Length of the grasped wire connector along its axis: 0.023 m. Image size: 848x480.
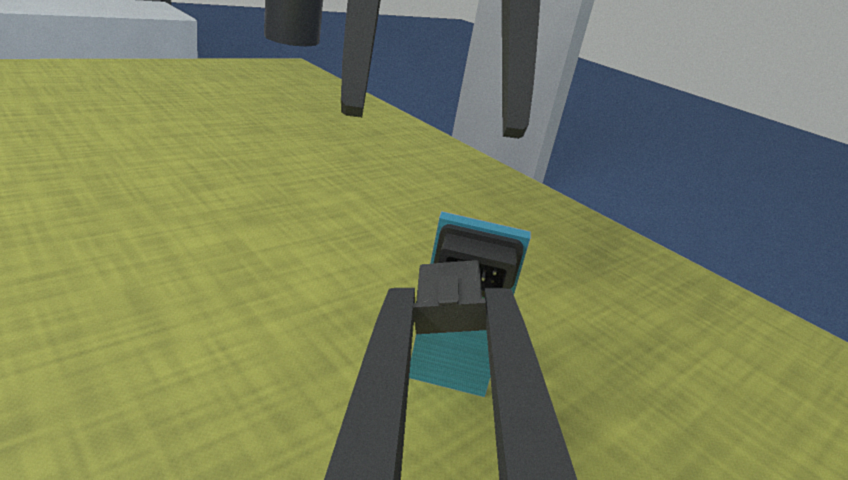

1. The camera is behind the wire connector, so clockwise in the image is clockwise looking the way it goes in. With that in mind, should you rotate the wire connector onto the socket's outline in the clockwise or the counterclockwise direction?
Rotate it in the clockwise direction.
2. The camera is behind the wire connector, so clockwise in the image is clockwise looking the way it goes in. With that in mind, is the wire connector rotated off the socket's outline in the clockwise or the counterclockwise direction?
It's rotated off in the counterclockwise direction.
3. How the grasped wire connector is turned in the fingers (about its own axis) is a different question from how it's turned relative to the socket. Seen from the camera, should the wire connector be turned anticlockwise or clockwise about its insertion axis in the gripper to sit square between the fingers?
Clockwise
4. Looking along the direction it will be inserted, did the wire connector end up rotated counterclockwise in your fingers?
Yes
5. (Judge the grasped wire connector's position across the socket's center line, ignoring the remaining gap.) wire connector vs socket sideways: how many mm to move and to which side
7 mm, right
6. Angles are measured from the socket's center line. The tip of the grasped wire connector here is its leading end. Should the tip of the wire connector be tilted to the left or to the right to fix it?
The tip should be tilted to the right.
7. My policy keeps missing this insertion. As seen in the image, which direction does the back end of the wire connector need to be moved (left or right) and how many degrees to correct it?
Left, 8 degrees
